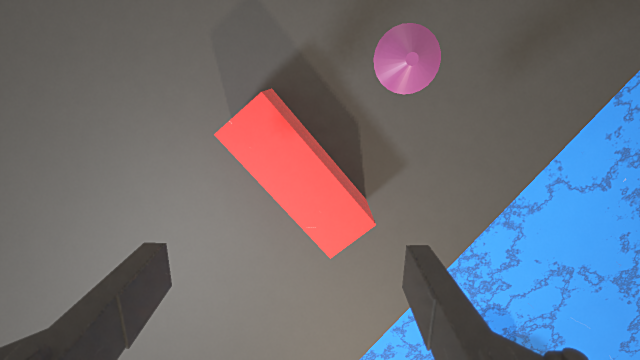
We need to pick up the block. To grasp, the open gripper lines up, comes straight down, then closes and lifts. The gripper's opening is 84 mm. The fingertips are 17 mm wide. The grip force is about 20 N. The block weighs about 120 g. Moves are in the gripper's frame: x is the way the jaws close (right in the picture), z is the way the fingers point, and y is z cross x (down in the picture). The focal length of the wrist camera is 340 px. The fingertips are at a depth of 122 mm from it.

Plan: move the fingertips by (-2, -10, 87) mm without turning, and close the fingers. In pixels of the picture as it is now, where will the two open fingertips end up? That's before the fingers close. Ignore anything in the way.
(225, 171) and (367, 173)

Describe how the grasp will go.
It's held firmly, and lifts cleanly.
